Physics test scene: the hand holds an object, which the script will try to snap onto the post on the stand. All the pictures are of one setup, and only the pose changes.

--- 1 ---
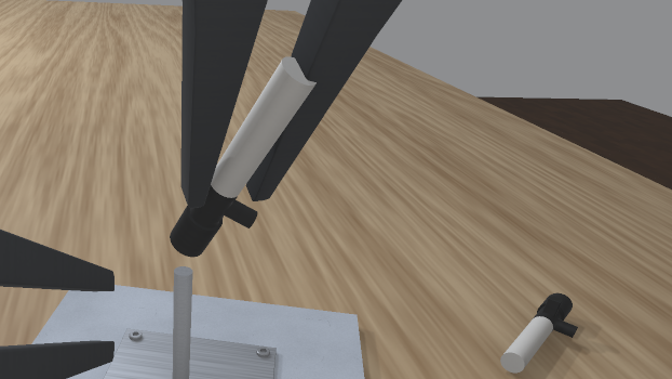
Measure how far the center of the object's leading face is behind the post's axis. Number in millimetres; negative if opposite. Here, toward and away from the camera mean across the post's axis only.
2.7
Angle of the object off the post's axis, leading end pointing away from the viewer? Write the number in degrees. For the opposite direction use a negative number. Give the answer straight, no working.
22
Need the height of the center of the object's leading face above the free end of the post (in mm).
9.7 mm

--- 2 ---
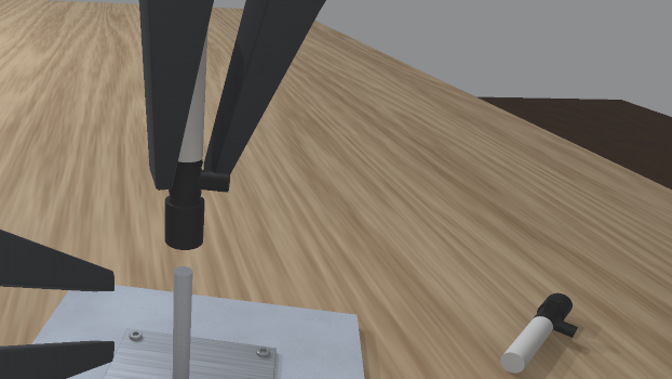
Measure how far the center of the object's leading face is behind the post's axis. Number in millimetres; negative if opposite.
0.0
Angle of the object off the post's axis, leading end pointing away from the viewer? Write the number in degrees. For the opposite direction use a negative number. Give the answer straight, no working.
0
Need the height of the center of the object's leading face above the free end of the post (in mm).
11.3 mm

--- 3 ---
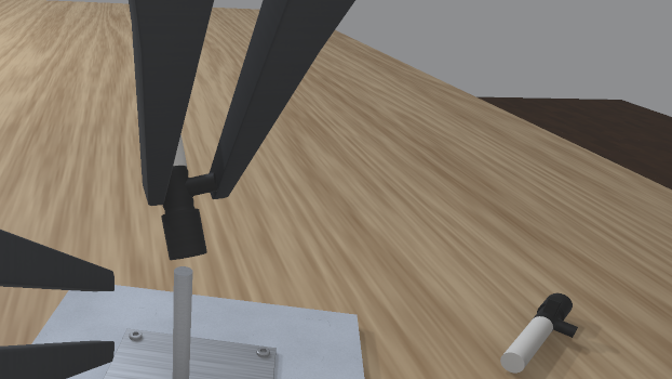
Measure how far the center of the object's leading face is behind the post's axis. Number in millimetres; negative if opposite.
-4.5
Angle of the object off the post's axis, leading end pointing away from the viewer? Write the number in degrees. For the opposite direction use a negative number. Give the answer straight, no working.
-32
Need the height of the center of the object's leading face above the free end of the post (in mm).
8.1 mm

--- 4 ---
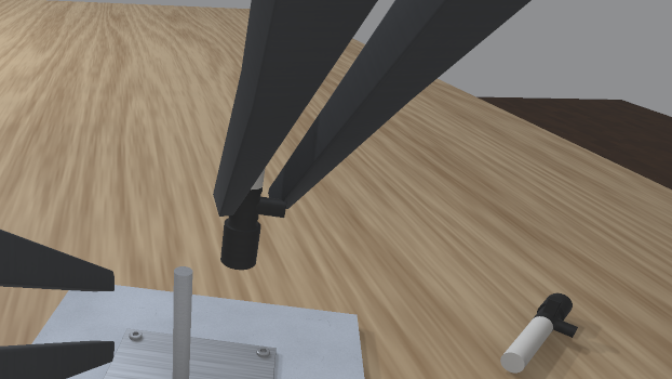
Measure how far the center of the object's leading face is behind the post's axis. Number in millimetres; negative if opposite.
8.0
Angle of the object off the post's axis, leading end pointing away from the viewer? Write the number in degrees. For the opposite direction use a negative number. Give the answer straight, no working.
-1
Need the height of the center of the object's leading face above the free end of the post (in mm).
0.4 mm

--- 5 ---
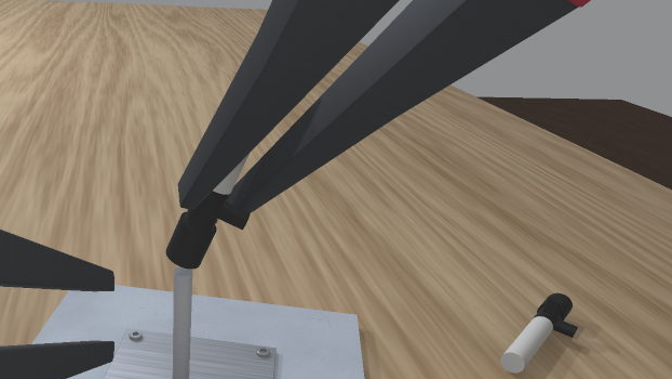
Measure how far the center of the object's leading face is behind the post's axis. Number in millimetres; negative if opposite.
1.2
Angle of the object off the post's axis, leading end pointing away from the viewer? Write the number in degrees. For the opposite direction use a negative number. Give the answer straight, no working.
3
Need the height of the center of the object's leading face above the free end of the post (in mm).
4.4 mm

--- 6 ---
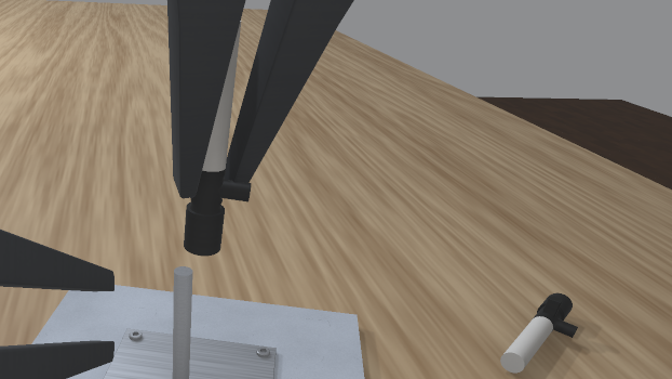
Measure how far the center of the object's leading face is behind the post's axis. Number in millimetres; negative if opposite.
3.3
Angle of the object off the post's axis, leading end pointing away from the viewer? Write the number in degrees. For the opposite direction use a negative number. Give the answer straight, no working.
0
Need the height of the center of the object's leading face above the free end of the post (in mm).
7.6 mm

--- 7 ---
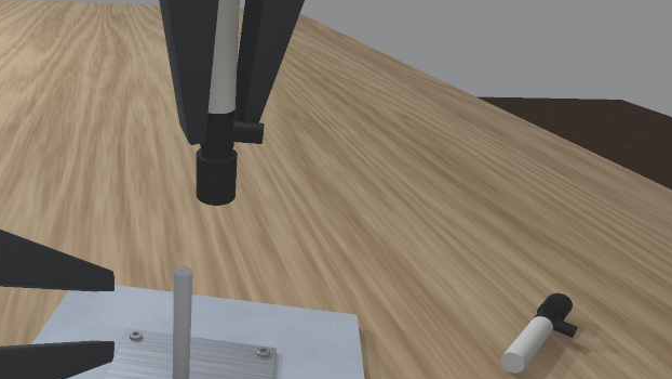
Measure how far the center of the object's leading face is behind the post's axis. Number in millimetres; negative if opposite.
3.1
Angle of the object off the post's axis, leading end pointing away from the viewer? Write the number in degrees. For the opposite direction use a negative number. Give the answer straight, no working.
6
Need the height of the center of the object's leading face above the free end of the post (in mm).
26.4 mm

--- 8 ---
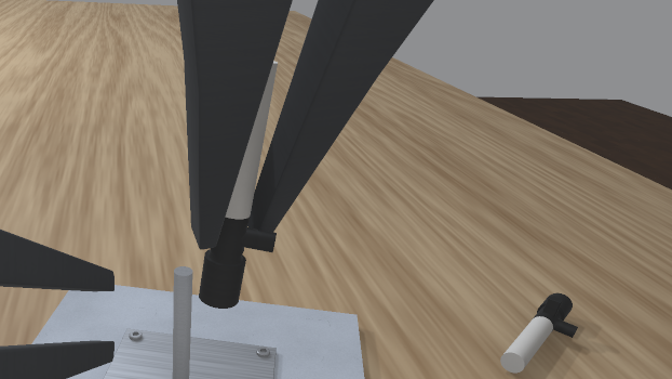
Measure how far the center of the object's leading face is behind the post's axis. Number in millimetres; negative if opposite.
-18.1
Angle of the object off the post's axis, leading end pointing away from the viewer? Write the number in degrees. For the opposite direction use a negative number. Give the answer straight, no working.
-4
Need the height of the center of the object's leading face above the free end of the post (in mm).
1.3 mm
